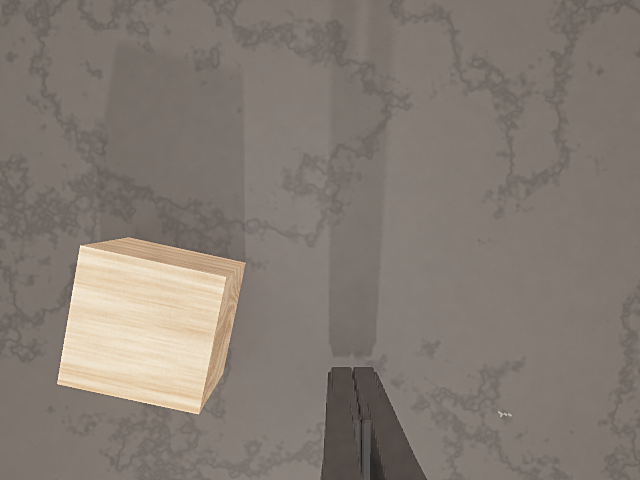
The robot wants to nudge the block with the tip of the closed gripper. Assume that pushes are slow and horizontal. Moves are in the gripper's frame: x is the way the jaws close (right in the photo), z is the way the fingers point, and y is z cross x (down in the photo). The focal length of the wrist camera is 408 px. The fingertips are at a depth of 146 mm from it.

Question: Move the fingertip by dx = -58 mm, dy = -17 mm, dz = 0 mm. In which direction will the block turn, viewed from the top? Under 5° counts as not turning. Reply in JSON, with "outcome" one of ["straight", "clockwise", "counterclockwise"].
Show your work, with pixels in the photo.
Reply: The push goes from (352, 394) to (188, 347).
In the photo, it goes mostly left.
The center of mass is at (160, 317). Projected to the push's height, it's at (166, 313).
The push's line passes below the center of mass.
Pushing left, below the center of mass, turns it clockwise.
Answer: {"outcome": "clockwise"}
